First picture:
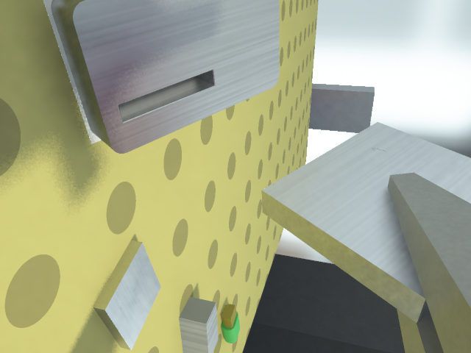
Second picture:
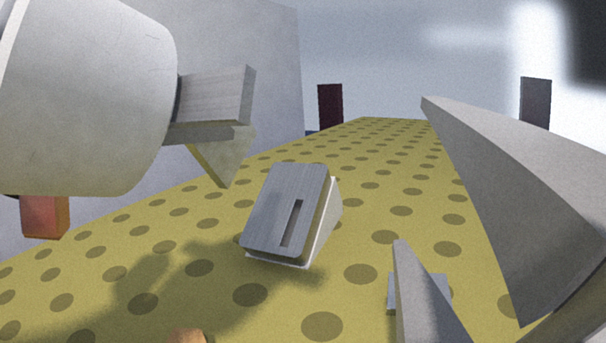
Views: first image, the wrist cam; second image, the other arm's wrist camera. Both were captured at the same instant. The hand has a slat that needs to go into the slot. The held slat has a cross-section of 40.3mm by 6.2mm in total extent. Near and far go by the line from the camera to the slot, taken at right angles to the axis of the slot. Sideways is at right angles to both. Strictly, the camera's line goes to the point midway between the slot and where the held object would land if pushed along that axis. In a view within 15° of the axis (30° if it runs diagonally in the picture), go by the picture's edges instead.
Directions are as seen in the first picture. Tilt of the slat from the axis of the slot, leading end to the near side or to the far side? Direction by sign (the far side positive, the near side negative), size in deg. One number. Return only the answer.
+0.7

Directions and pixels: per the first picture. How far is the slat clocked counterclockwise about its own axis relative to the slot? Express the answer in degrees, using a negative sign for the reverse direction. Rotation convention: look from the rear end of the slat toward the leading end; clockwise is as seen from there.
-0.3

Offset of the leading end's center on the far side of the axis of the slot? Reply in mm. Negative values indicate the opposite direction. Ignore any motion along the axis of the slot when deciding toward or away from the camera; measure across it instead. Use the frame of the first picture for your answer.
-6.9

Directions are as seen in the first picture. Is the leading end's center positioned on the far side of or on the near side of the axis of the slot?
Near side

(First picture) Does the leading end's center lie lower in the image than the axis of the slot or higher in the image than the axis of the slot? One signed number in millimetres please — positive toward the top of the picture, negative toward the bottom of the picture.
+3.2
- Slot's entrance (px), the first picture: (170, 94)
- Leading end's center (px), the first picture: (324, 162)
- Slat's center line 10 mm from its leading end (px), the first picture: (359, 181)
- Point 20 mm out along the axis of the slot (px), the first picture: (202, 111)
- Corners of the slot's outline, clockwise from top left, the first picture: (118, 105), (213, 70), (214, 85), (123, 122)
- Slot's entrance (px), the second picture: (291, 222)
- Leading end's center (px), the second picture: (239, 159)
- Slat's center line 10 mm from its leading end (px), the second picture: (231, 147)
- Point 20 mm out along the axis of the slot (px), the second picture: (282, 207)
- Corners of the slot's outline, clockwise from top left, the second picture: (295, 199), (303, 199), (287, 247), (278, 245)
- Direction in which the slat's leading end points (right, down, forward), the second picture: [0.27, 0.61, 0.74]
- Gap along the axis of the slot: 74.1 mm
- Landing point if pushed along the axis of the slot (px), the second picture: (281, 224)
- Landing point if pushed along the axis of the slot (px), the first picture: (160, 79)
